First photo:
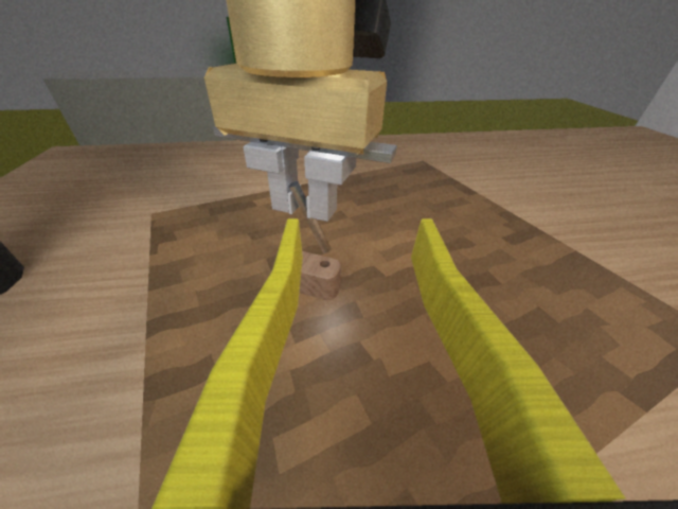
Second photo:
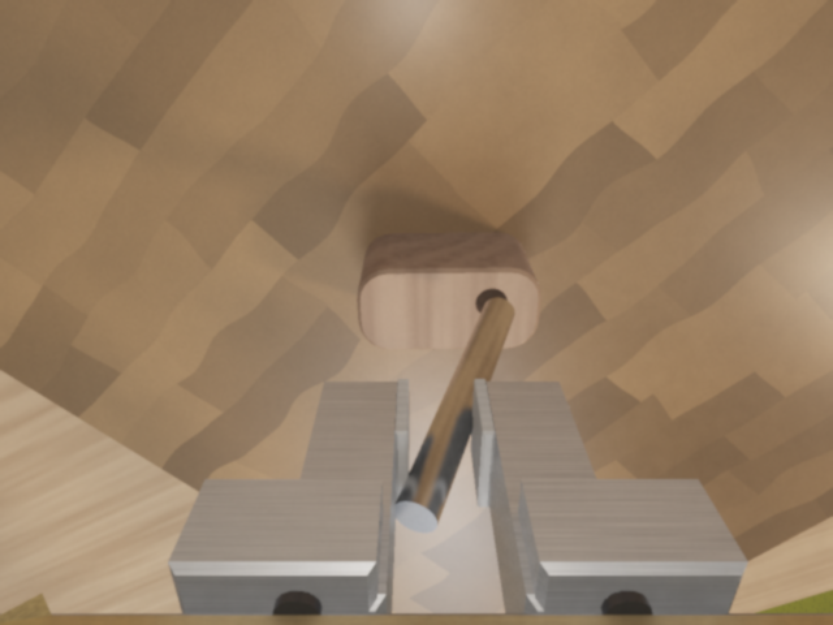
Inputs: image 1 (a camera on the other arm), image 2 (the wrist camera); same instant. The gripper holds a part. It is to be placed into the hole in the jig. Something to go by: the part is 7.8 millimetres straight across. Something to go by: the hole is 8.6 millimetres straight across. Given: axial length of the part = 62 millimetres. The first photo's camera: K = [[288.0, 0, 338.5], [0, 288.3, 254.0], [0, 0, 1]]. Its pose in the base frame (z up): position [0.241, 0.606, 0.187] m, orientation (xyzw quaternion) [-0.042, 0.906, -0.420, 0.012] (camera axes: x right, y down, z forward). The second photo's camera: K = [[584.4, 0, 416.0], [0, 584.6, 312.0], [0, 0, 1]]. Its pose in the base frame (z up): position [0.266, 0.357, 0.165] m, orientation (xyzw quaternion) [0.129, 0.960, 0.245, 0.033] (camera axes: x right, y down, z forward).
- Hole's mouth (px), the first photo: (324, 264)
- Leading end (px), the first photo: (326, 250)
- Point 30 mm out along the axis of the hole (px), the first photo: (324, 234)
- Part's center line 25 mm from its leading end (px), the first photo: (314, 226)
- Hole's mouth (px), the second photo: (491, 302)
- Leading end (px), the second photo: (499, 311)
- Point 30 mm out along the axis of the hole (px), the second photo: (506, 365)
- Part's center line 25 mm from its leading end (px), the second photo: (472, 376)
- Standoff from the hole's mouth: 0.0120 m
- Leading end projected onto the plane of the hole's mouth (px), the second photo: (493, 289)
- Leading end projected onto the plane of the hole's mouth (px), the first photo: (327, 261)

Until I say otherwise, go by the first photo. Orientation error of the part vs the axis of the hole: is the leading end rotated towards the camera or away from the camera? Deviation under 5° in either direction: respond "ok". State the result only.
ok

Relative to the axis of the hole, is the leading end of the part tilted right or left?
Right

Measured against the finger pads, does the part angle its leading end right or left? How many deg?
20° right

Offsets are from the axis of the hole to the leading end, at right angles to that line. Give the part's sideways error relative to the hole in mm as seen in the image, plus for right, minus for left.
+1.9 mm

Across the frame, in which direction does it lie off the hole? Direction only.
right

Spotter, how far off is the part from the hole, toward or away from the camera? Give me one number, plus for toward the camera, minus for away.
-3.6 mm

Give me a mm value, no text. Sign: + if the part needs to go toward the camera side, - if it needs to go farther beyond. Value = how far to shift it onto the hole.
3.6
